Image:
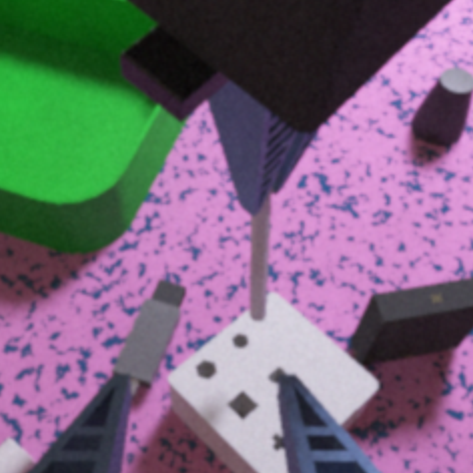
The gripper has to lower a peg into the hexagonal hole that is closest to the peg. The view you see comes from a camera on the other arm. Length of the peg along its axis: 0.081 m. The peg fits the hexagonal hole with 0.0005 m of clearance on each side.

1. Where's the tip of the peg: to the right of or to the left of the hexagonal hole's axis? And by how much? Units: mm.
right, 6.1 mm
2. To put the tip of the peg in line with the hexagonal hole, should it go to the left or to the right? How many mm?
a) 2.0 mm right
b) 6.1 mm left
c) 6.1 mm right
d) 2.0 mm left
b
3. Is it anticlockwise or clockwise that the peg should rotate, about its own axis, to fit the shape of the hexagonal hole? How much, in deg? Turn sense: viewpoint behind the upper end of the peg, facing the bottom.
Can't tell exactly from this view: somewhere between 34 degrees clockwise and 1 degree anticlockwise. A closer look or another angle would help.
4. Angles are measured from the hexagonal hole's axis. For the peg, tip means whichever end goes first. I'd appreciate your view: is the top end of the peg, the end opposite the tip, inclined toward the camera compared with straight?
No
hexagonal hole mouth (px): (240, 341)
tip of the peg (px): (257, 316)
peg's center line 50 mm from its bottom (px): (260, 227)
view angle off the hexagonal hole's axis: 29 degrees
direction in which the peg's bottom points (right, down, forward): [0.05, 0.59, 0.81]
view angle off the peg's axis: 41 degrees
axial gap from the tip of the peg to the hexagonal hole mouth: 28.4 mm
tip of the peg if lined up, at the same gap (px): (244, 310)
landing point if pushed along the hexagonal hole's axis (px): (252, 346)
